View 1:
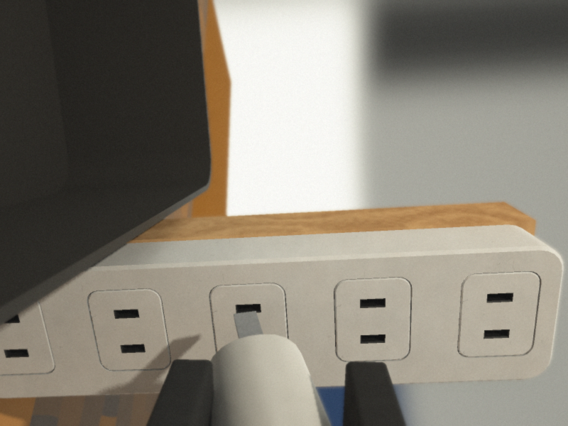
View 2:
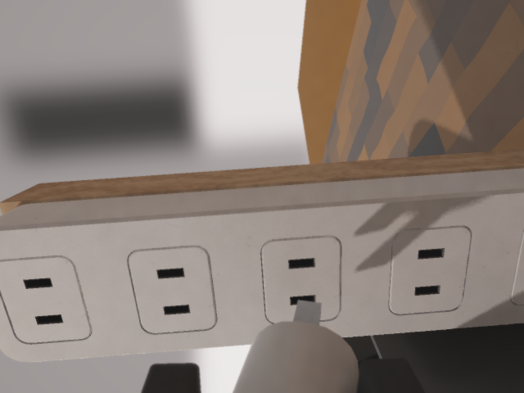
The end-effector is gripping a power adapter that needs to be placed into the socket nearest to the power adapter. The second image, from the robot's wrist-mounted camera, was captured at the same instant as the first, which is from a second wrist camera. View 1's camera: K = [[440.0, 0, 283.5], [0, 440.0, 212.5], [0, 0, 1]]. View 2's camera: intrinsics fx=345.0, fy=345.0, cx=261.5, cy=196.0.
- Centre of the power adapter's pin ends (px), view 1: [245, 332]
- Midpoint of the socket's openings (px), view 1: [250, 326]
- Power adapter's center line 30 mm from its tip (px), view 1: [265, 413]
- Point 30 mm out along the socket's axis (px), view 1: [238, 390]
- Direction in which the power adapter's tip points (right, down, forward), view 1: [-0.24, -0.36, 0.90]
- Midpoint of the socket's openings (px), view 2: [302, 282]
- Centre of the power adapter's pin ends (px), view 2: [308, 324]
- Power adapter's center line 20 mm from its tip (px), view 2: [300, 377]
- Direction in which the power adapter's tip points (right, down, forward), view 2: [0.22, -0.23, 0.95]
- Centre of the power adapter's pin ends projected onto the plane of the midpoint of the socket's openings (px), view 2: [302, 297]
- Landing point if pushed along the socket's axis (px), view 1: [249, 311]
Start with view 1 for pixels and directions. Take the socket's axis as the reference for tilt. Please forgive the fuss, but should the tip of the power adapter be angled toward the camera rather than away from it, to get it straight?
No
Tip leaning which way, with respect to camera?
Toward the camera.
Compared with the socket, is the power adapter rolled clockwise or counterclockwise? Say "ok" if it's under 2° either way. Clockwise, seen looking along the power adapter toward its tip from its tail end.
Clockwise
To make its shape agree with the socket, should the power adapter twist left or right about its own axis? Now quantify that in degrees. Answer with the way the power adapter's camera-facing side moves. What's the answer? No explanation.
Left, 4°
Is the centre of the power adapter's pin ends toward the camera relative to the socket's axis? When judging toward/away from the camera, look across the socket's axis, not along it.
Yes
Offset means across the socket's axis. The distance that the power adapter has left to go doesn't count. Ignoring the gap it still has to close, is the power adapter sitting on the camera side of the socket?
Yes
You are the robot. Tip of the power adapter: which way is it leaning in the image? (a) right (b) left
b
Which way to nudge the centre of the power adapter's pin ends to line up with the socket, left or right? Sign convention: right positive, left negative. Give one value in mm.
+1.1
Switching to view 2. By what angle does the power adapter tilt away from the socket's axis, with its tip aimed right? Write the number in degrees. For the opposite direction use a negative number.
+13
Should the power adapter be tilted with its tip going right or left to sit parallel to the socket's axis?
Left
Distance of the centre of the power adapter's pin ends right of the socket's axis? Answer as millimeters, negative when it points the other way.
-1.3
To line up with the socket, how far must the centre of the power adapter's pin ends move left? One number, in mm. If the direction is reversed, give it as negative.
-1.3
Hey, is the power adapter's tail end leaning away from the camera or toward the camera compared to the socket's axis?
Toward
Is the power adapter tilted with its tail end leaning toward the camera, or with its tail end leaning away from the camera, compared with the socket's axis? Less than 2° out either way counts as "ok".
Toward
